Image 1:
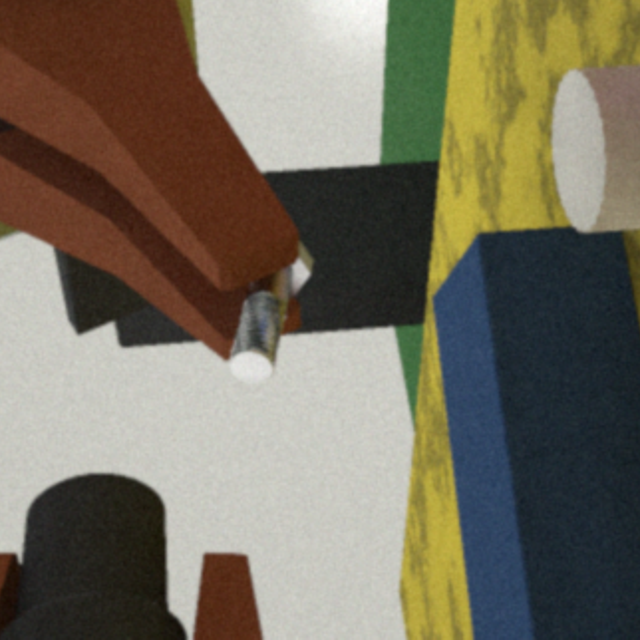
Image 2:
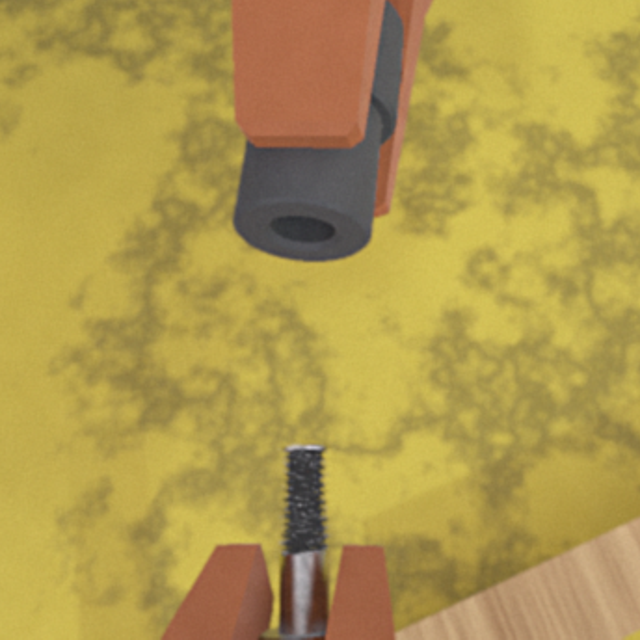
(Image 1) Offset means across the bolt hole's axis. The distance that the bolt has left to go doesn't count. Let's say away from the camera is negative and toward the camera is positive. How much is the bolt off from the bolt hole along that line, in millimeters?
+1.8 mm
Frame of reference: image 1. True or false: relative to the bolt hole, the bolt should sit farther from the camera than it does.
True
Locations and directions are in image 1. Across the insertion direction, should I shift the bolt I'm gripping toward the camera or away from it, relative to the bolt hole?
I should shift it away from the camera.
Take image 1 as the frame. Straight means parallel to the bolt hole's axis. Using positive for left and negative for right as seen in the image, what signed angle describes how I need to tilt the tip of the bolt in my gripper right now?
-14.8°
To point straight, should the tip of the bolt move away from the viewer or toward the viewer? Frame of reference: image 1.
away
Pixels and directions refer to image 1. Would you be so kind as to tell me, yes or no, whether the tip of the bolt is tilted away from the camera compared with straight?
No
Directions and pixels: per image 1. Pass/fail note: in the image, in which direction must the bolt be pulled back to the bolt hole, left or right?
Left
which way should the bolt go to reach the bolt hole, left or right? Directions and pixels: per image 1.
left
